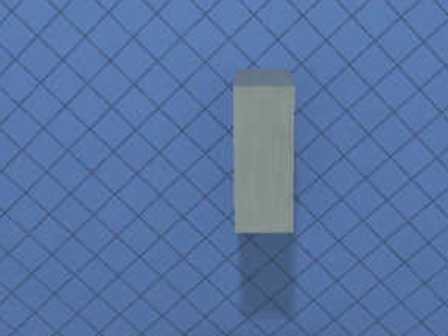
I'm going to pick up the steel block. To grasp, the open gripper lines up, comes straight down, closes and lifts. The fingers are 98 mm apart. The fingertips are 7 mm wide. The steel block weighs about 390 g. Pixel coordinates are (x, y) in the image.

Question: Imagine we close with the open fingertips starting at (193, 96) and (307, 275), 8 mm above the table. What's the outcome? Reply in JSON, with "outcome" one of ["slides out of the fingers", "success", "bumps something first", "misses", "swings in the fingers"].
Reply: {"outcome": "slides out of the fingers"}
